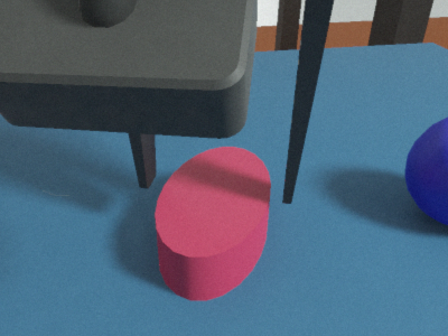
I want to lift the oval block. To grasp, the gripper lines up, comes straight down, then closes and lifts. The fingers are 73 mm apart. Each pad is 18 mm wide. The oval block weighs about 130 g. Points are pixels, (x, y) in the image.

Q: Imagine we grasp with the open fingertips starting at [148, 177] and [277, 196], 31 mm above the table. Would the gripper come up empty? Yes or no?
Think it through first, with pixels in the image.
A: Way in: clear.
Between the pads: nothing. They close 4 mm short of it.
Answer: Yes
